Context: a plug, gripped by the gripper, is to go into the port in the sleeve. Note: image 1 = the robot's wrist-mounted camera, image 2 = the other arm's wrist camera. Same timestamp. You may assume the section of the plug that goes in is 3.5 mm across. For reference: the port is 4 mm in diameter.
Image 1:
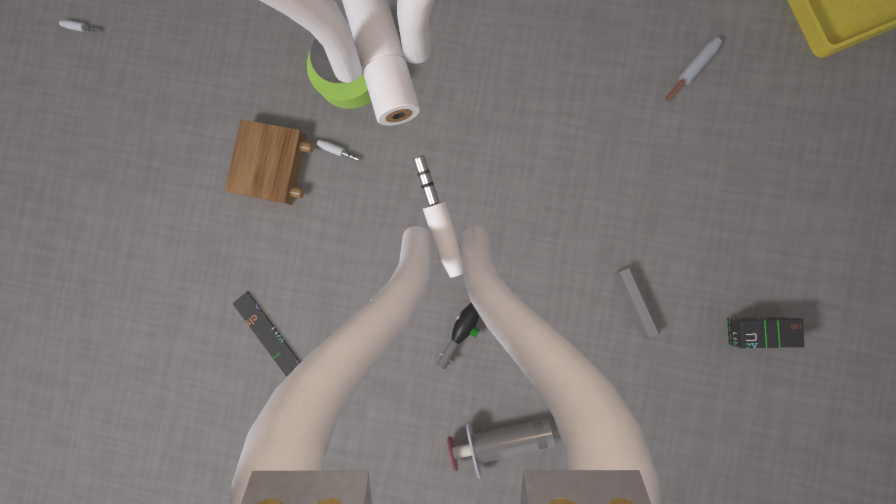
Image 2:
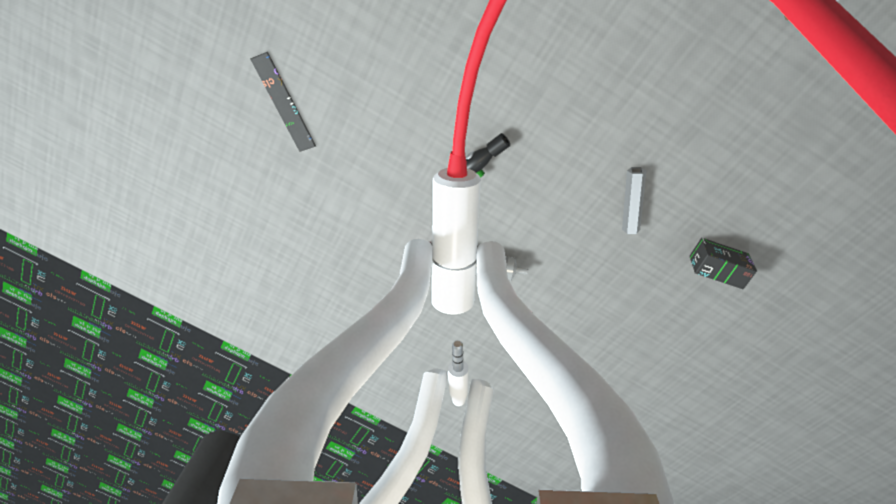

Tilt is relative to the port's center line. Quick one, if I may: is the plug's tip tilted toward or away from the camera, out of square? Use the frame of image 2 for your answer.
Toward
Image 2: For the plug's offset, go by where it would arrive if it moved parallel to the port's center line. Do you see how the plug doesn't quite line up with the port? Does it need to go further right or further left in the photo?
It needs to go further left.
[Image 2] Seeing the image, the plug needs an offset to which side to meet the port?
The left
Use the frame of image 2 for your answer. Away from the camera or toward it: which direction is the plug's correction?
Away from the camera.
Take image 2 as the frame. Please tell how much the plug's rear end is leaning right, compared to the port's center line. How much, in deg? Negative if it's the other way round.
2.4
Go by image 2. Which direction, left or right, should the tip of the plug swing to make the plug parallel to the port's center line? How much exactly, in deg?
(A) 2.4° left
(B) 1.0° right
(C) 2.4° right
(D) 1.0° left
C
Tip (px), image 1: (418, 156)
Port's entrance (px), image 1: (399, 115)
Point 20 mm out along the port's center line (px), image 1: (418, 181)
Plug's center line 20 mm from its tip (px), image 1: (440, 225)
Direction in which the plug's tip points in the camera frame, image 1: [-0.31, -0.94, -0.14]
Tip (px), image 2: (457, 343)
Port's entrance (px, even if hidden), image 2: (453, 302)
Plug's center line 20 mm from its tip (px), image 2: (458, 378)
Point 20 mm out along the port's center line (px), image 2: (451, 354)
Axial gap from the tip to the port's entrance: 13.8 mm
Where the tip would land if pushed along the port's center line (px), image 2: (458, 307)
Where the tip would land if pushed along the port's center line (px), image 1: (404, 110)
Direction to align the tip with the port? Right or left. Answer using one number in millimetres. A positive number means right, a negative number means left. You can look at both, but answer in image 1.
-1.9
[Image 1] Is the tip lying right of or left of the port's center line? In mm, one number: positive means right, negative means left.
1.9
